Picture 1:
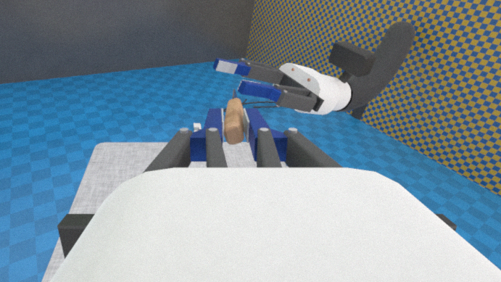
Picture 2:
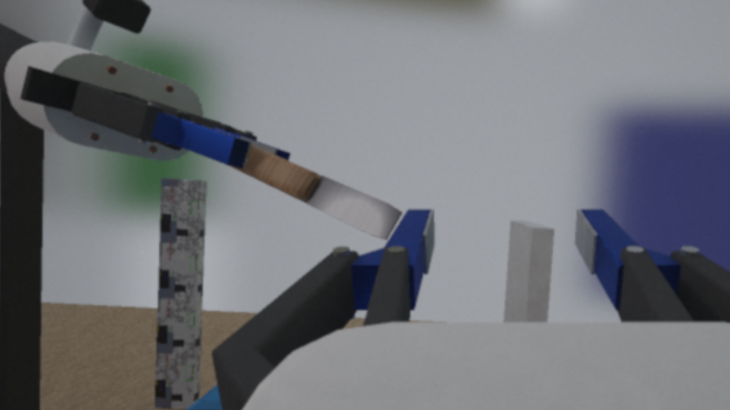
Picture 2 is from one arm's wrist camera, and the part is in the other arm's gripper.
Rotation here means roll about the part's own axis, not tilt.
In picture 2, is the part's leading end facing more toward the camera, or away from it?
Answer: Toward

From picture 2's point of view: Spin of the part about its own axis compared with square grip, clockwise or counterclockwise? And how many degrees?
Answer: 18 deg clockwise

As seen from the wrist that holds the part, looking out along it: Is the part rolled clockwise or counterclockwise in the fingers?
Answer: Counterclockwise
